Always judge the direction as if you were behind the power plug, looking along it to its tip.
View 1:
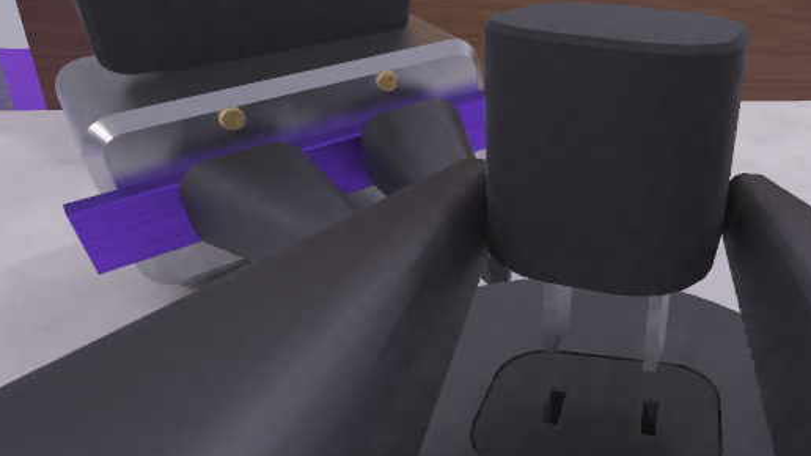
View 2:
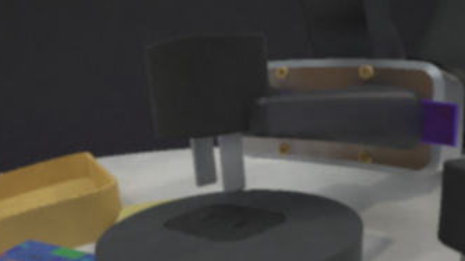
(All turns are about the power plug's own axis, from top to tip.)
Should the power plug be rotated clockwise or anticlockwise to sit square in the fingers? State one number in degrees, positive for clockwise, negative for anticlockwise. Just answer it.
-14
